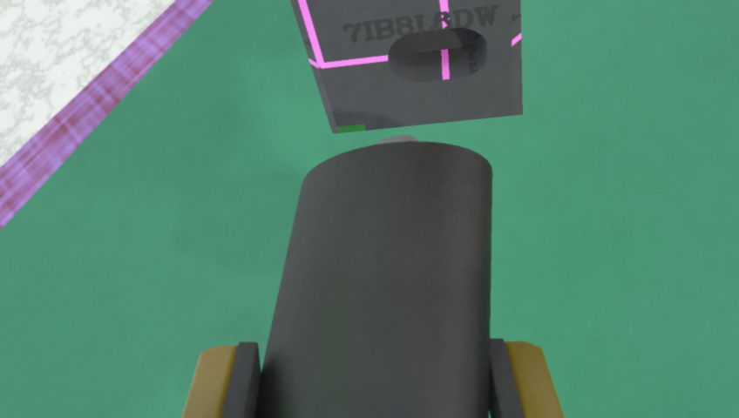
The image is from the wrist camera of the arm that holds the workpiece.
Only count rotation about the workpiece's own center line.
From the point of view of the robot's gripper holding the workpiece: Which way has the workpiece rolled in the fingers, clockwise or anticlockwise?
Anticlockwise
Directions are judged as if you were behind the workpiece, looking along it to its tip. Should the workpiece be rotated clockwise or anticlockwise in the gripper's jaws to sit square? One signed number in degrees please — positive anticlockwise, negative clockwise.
-21
